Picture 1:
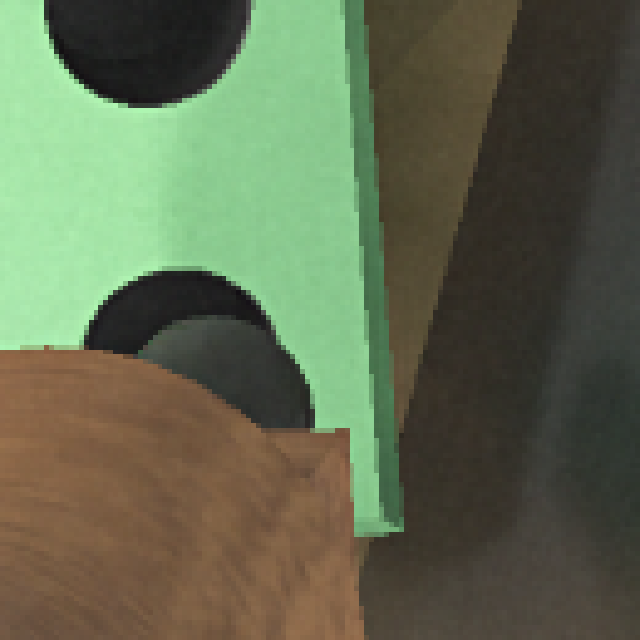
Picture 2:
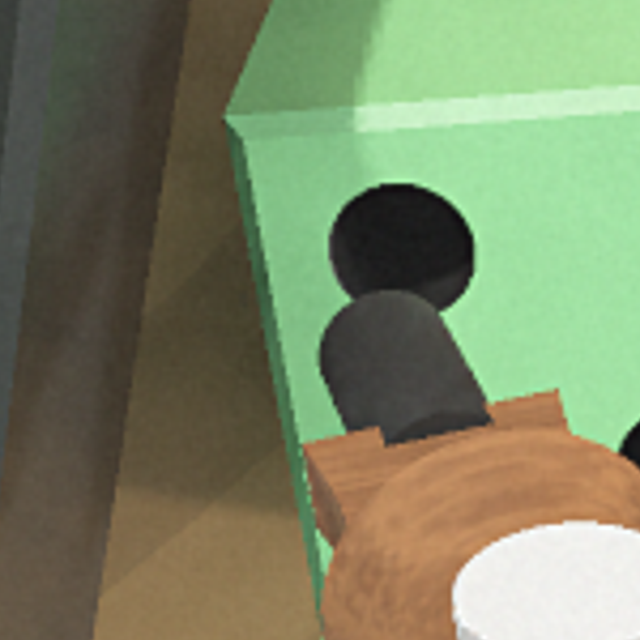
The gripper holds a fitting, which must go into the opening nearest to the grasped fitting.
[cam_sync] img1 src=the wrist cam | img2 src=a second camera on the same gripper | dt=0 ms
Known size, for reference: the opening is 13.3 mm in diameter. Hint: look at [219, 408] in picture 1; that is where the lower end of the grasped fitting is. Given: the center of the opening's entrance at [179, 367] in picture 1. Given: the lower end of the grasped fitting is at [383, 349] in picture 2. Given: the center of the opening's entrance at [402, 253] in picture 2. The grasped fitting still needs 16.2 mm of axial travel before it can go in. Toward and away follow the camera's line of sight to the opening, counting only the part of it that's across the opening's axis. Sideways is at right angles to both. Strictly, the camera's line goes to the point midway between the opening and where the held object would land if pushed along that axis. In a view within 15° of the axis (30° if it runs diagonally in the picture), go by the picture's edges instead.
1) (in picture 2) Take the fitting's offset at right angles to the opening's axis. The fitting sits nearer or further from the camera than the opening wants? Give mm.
Further, 2.0 mm.
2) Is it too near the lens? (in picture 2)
No
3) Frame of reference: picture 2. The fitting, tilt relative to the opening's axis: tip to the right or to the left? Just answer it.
Left
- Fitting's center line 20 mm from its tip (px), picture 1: [155, 504]
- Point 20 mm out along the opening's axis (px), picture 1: [221, 458]
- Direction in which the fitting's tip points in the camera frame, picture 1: [0.30, -0.12, 0.95]
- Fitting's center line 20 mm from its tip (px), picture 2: [438, 460]
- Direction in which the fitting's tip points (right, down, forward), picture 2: [-0.31, -0.55, 0.77]
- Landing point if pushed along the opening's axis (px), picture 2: [399, 272]
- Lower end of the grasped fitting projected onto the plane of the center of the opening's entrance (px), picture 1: [185, 338]
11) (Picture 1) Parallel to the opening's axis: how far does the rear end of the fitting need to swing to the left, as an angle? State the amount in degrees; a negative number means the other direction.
-15
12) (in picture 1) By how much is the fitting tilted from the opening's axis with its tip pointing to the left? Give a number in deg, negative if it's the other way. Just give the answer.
-15
